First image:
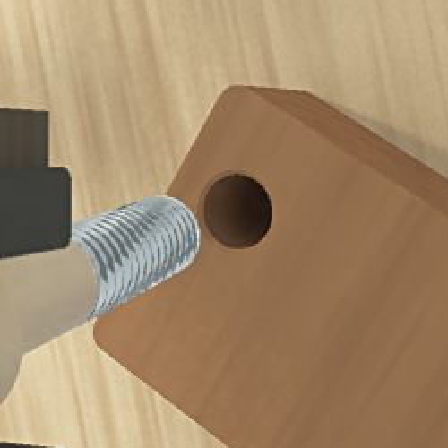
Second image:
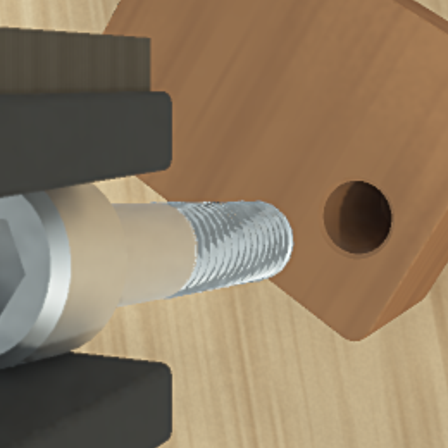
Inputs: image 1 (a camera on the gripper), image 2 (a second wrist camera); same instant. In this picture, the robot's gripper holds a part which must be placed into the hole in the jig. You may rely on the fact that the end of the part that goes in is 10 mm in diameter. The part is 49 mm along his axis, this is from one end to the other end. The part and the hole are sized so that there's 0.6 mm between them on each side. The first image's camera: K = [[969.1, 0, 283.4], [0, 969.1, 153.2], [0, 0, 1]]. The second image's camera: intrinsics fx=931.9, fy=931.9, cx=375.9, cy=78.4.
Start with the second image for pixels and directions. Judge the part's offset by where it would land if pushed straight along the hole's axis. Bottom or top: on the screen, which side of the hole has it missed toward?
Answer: top

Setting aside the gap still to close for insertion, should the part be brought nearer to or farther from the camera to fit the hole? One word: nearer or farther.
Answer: nearer

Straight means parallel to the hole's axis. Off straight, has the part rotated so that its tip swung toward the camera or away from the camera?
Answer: Away from the camera

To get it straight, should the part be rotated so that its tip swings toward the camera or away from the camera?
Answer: Toward the camera

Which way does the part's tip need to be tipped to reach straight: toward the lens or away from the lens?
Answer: Toward the lens, by 2°.

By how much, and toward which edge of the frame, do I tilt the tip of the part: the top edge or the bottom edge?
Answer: 5° toward the top edge
